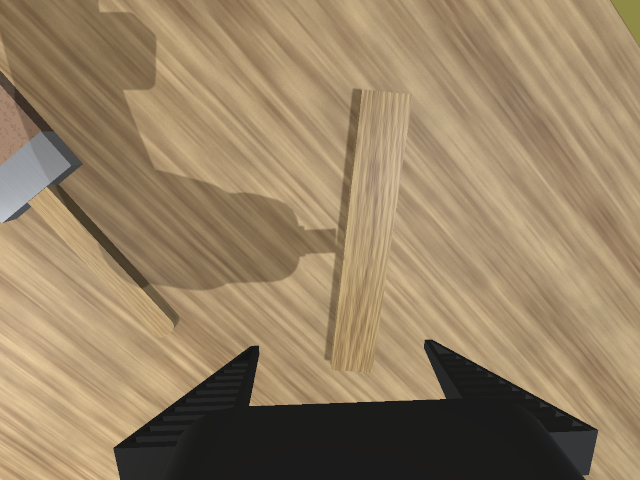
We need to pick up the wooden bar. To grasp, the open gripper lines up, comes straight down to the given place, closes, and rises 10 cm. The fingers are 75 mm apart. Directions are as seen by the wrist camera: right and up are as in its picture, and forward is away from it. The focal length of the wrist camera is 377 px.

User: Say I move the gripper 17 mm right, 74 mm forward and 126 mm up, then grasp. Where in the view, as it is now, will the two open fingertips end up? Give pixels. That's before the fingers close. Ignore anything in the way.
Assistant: (303, 121) and (418, 118)

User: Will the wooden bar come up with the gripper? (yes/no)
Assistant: yes
